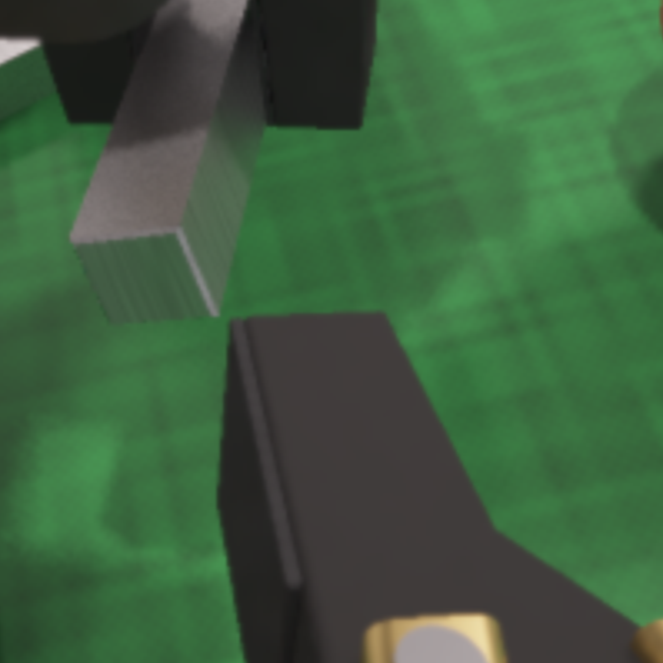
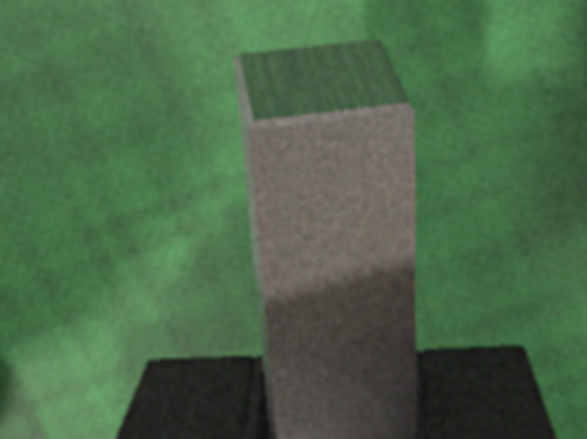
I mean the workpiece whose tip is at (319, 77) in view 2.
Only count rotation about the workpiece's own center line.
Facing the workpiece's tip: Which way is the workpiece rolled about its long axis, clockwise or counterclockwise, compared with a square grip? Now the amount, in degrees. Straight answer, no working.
11° counterclockwise
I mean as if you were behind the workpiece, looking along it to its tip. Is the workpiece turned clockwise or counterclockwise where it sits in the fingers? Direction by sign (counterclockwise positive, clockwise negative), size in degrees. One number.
-11
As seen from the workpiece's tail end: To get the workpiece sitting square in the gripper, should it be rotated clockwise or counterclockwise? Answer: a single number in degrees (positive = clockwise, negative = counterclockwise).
-11
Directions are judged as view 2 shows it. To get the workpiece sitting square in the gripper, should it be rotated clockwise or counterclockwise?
Clockwise
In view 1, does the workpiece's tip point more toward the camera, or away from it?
Toward
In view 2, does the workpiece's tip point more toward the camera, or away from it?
Toward
